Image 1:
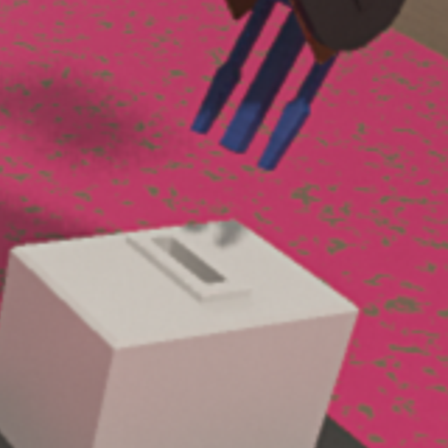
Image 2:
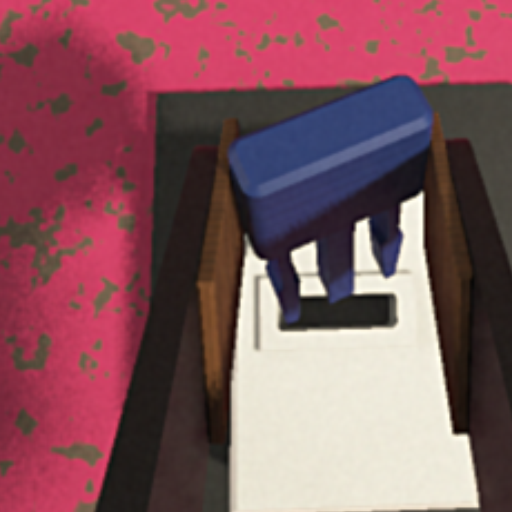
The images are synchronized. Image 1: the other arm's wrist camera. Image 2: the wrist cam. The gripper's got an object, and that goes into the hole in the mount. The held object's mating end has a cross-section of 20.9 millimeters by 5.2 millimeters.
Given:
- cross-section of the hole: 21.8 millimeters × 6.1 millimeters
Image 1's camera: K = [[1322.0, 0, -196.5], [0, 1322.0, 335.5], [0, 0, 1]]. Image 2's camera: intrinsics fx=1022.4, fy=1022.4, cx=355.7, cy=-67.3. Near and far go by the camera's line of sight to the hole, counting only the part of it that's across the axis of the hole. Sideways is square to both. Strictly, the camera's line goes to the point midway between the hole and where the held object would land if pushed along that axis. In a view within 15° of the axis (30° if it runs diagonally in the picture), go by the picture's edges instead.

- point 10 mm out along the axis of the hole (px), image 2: (337, 312)
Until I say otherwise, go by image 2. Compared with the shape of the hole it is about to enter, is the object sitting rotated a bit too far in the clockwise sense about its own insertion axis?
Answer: No
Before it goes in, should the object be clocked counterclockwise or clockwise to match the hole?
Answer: clockwise
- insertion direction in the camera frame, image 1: [-0.06, 0.85, 0.52]
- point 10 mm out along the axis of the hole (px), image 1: (198, 217)
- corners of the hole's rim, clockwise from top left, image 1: (148, 238), (171, 235), (230, 281), (206, 284)
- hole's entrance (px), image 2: (337, 311)
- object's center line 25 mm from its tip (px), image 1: (292, 37)
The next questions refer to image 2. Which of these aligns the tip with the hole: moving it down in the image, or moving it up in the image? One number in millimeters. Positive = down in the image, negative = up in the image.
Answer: +4
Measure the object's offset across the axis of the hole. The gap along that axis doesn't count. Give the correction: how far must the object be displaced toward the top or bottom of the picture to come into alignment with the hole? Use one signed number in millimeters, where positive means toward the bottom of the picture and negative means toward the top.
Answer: +4 mm
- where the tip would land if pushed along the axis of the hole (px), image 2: (335, 286)
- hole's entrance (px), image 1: (188, 259)
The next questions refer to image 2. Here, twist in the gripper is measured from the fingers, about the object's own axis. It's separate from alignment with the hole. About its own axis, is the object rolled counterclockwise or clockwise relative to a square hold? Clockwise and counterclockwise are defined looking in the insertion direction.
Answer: counterclockwise
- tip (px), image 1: (231, 150)
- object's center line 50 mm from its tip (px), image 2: (332, 134)
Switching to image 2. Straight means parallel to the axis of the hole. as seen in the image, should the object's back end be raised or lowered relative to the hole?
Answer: it should be lowered.
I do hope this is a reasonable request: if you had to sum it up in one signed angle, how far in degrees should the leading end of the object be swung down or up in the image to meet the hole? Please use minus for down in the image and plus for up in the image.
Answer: +19°
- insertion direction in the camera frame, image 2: [-0.02, 0.34, 0.94]
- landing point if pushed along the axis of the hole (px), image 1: (204, 256)
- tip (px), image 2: (335, 284)
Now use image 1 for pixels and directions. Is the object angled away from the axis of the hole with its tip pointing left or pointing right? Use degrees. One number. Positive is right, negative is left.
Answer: -14
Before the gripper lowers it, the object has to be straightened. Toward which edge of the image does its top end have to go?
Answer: Left
